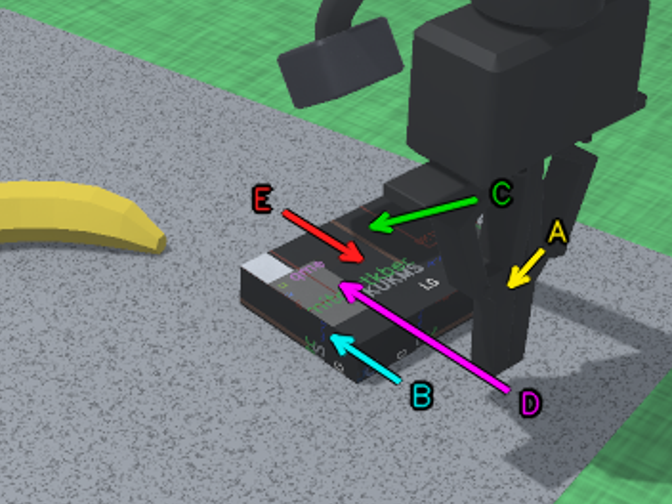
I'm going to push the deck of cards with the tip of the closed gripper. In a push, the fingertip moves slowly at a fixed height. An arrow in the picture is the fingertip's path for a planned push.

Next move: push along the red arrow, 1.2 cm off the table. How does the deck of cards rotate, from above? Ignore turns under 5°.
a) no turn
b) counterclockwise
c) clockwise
a
